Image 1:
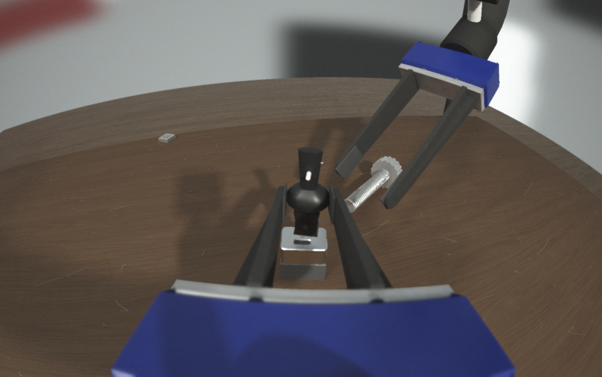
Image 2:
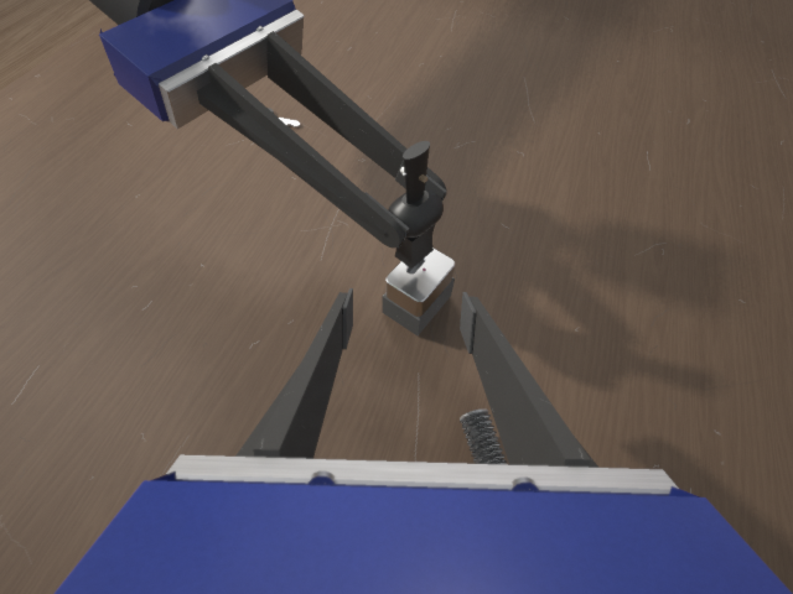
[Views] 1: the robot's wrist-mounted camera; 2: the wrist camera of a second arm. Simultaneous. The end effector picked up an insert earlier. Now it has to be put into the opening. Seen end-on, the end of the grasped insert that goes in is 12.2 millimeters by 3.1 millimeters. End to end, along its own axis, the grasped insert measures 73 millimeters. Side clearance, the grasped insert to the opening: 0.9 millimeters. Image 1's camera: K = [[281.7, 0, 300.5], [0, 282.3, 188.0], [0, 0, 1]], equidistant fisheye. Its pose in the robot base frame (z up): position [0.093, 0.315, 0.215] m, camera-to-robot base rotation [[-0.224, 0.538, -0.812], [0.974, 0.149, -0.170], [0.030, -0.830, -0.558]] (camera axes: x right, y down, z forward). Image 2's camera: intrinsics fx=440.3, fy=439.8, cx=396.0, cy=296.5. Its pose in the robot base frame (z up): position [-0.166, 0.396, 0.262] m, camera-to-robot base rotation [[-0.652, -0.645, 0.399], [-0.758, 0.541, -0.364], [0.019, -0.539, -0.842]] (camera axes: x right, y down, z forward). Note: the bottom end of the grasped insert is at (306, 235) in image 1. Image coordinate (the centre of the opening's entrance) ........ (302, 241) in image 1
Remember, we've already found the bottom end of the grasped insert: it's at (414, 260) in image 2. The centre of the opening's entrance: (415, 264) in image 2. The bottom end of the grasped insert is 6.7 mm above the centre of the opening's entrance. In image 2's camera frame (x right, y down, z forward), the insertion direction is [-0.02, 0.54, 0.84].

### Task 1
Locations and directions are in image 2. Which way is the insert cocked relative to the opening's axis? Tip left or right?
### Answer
right
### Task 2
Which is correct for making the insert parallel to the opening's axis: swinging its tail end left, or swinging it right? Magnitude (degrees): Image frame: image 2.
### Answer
right, 2°
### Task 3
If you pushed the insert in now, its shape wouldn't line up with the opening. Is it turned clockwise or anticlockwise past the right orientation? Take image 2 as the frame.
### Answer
It's turned clockwise past it.
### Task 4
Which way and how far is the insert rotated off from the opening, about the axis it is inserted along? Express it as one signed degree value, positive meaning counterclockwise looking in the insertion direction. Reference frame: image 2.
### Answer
-7°
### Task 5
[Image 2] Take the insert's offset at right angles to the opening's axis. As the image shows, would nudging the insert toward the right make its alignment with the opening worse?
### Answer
No
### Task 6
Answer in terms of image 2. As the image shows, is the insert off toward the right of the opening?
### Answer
No
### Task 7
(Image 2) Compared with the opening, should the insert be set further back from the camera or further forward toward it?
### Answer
Further back
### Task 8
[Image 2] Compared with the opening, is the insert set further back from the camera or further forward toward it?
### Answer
Further forward
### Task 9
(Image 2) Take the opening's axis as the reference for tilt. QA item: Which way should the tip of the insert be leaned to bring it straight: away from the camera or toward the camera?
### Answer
The tip should be leaned 2° away from the camera.
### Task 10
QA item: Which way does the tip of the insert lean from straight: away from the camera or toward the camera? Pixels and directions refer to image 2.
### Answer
The tip leans 2° toward the camera.
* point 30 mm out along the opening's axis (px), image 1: (303, 211)
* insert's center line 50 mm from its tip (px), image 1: (308, 181)
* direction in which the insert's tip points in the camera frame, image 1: [-0.03, 0.80, 0.60]
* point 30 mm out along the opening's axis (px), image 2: (419, 229)
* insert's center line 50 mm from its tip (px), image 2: (415, 192)
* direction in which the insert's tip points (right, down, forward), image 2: [0.02, 0.57, 0.82]
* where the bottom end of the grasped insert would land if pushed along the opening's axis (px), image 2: (413, 267)
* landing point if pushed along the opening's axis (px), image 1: (305, 241)
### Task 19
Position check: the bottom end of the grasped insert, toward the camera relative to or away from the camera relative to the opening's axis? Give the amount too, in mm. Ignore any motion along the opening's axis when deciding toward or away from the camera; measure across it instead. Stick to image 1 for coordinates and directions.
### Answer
away, 0.2 mm
